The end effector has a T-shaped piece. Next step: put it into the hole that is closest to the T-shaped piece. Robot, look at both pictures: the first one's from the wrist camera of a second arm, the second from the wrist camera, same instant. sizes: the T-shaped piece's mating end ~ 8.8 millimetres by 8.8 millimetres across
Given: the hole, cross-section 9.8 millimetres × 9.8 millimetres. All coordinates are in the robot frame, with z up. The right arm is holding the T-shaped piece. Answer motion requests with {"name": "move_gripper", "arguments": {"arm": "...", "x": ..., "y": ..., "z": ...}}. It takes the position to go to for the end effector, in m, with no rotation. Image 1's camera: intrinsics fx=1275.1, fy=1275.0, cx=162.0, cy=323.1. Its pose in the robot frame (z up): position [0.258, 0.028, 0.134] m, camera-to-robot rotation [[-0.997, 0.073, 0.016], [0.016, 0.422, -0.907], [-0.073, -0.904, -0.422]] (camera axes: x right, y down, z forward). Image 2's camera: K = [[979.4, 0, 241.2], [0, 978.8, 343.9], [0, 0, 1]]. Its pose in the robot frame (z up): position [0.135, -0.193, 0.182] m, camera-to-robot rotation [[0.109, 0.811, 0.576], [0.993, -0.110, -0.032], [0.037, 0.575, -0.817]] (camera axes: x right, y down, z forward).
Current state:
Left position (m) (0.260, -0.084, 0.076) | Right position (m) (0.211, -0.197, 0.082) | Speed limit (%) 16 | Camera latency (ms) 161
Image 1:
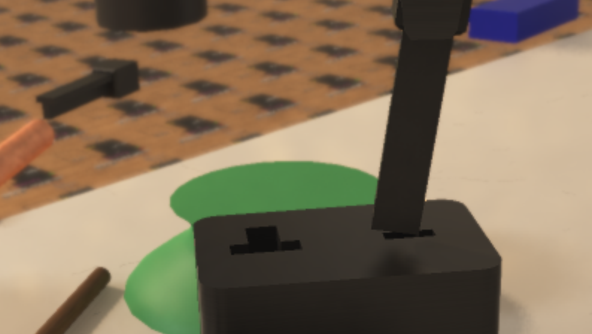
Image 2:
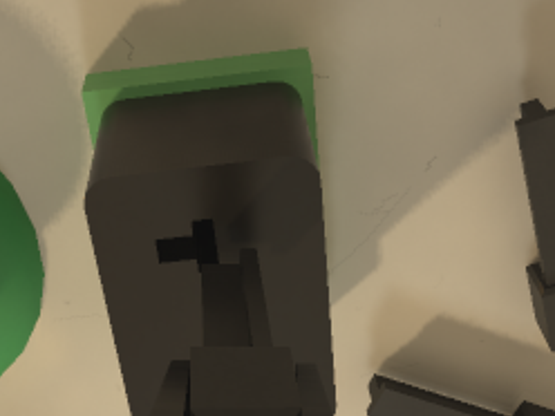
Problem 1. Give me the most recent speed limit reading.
16%
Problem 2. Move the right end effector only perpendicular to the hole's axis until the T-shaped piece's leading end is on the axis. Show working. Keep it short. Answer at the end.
Now at (0.211, -0.197, 0.082)
Move by (-0.004, -0.006, 0.000)
x: 0.211 - 0.004 = 0.207
y: -0.197 - 0.006 = -0.203
z: 0.082 + 0.000 = 0.082
So: {"name": "move_gripper", "arguments": {"arm": "right", "x": 0.207, "y": -0.203, "z": 0.082}}
